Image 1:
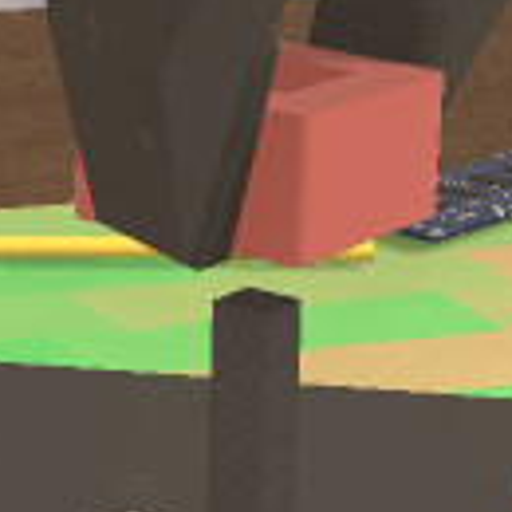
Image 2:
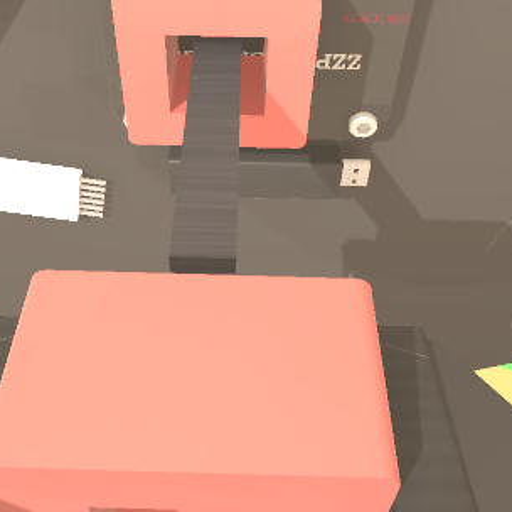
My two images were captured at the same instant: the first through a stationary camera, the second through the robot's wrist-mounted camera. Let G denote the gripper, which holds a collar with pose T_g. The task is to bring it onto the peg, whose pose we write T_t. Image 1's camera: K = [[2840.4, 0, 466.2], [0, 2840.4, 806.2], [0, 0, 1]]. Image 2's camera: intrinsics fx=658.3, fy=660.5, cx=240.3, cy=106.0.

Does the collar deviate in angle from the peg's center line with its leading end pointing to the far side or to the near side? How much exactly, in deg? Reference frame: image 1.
0°
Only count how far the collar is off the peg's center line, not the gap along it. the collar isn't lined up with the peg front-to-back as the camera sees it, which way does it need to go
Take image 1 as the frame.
back, away from the camera
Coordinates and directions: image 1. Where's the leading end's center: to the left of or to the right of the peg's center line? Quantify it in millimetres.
0 mm
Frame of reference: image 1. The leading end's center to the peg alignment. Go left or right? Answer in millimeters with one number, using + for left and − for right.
0
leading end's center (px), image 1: (257, 216)
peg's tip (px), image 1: (257, 299)
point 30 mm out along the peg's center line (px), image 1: (265, 58)
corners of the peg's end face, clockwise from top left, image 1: (212, 300), (247, 286), (302, 298), (267, 313)
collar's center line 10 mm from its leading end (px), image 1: (260, 135)
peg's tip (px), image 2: (203, 277)
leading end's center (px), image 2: (204, 358)
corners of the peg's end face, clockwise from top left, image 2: (168, 257), (236, 258), (235, 297), (172, 295)
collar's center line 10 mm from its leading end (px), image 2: (198, 452)
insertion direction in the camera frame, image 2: [0.02, -0.66, 0.75]
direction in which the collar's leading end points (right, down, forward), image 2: [0.02, -0.66, 0.76]
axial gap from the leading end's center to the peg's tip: 11 mm
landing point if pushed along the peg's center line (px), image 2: (209, 277)
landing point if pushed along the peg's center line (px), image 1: (255, 301)
